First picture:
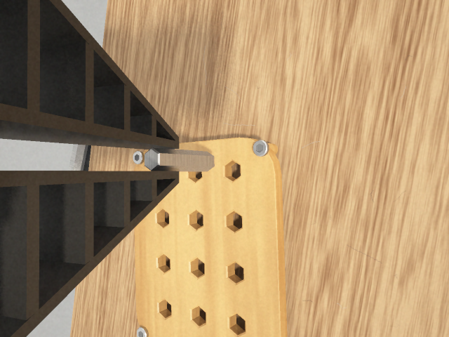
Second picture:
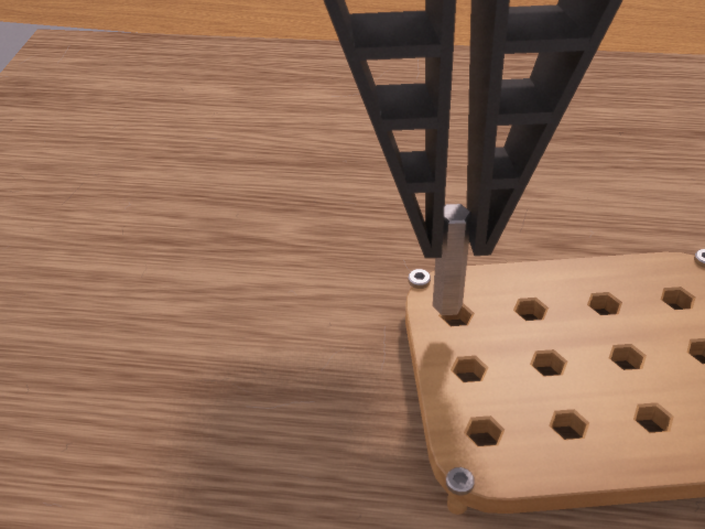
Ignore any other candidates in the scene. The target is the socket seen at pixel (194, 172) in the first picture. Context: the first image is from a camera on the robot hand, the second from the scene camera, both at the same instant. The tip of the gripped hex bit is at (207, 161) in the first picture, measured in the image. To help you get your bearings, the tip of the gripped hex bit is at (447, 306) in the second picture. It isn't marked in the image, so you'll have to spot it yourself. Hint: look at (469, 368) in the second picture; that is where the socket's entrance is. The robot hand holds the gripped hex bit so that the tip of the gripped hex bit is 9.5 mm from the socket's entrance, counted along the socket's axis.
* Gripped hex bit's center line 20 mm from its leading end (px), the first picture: (177, 160)
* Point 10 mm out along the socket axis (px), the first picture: (180, 172)
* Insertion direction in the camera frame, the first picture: [0.55, 0.01, 0.84]
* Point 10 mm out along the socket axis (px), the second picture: (472, 344)
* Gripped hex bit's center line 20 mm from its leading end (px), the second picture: (451, 253)
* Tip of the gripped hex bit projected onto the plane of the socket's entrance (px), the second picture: (445, 329)
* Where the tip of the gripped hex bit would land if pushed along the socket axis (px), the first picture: (220, 162)

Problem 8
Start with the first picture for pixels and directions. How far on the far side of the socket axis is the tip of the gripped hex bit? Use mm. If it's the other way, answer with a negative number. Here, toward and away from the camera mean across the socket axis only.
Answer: -14.5

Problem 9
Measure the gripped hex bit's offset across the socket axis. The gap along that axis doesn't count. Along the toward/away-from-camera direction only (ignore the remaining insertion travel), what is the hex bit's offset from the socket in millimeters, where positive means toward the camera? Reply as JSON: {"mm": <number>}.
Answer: {"mm": 14.5}

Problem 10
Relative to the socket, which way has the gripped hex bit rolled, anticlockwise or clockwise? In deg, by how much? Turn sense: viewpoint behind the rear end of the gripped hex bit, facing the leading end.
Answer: 2° clockwise

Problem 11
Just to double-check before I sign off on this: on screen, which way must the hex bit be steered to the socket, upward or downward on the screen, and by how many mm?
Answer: Downward, 4.9 mm

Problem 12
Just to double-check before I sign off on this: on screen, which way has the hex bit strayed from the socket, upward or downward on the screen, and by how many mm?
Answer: Upward, 4.9 mm
